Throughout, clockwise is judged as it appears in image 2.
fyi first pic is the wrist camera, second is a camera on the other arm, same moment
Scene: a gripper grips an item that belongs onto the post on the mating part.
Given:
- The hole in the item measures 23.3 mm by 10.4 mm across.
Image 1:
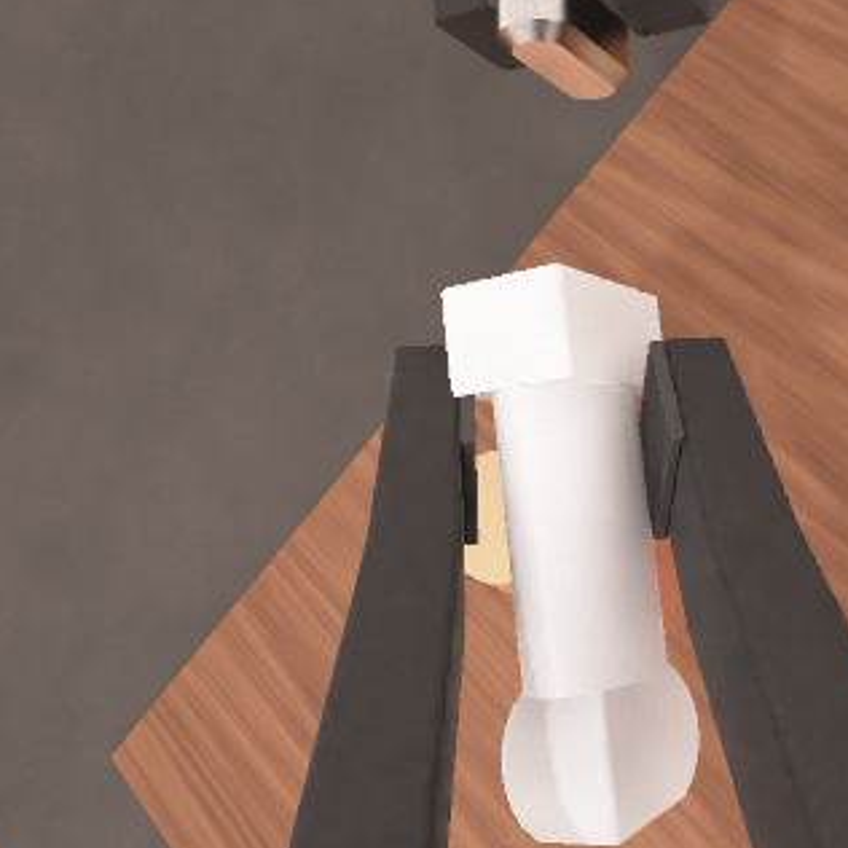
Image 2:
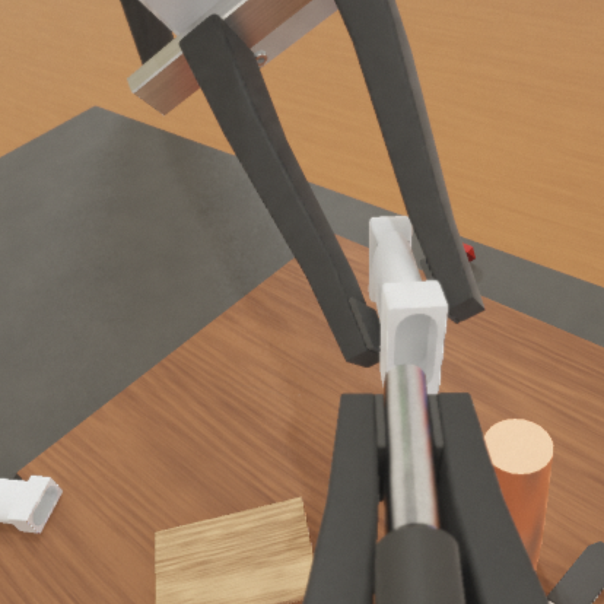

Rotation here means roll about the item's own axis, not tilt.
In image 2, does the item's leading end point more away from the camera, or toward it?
toward

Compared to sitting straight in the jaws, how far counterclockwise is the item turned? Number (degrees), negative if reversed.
-31
